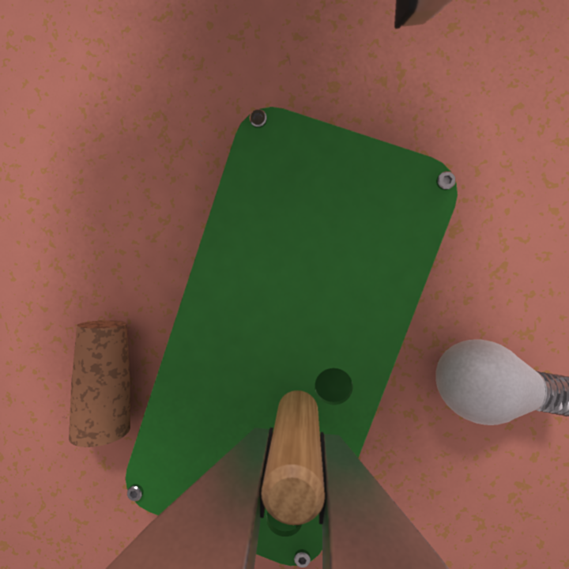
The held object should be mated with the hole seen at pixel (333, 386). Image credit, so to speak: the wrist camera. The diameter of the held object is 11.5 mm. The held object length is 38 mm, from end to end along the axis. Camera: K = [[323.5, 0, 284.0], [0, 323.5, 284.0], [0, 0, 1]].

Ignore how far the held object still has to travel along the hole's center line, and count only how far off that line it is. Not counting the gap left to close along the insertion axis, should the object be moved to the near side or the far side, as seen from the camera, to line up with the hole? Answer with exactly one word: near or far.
near
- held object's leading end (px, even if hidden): (298, 407)
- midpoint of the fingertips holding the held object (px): (296, 440)
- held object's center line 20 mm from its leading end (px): (295, 445)
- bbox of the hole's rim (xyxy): [314, 368, 352, 404]
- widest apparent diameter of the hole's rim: 38 px
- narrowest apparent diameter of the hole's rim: 37 px
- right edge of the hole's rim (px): (352, 385)
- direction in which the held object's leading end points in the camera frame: [0.07, -0.06, 1.00]
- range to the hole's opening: 10.6 cm
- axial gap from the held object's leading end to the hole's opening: 5.8 mm
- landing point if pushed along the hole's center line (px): (298, 399)
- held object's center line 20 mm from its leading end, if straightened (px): (295, 445)
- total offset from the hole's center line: 11.7 mm
